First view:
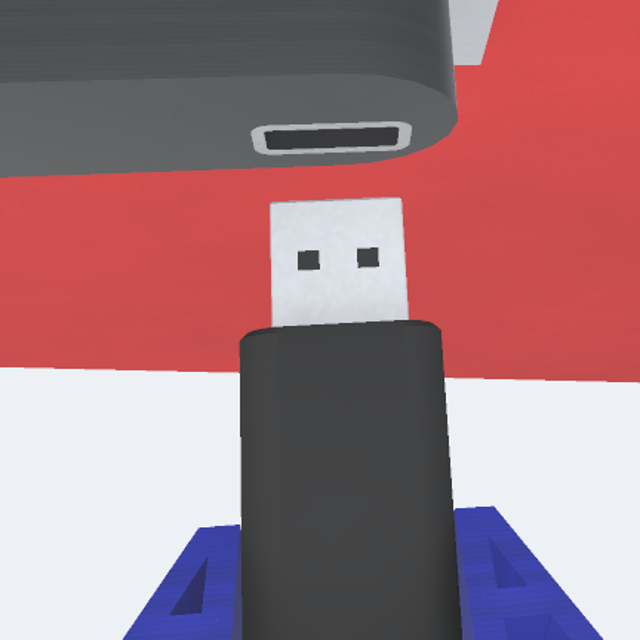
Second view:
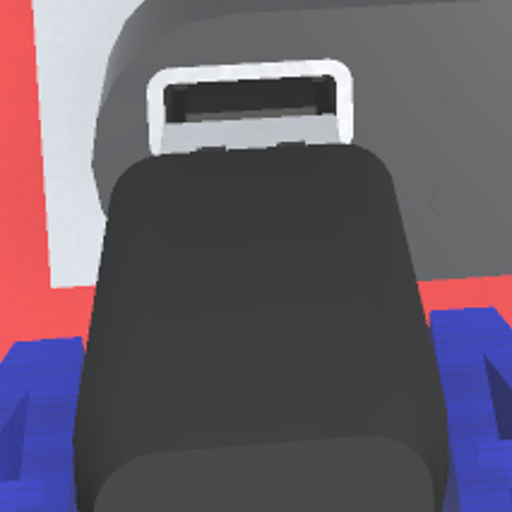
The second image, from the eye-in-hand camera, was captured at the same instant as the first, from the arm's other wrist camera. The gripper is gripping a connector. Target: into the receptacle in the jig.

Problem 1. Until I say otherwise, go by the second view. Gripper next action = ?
It's lined up and straight, so slide it straight in.
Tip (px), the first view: [336, 205]
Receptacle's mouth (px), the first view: [332, 138]
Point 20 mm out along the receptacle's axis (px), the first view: [340, 347]
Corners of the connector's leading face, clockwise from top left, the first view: [269, 201], [401, 195], [399, 210], [272, 215]
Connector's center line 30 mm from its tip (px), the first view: [349, 544]
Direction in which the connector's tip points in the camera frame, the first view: [-0.07, -0.95, 0.30]
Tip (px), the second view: [250, 148]
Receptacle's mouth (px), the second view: [251, 111]
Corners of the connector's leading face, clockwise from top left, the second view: [162, 123], [336, 112], [338, 173], [165, 184]
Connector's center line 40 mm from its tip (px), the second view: [264, 483]
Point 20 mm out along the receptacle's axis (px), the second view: [256, 233]
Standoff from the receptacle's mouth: 7 mm
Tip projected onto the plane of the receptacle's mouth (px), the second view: [249, 111]
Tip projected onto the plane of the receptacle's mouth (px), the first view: [333, 138]
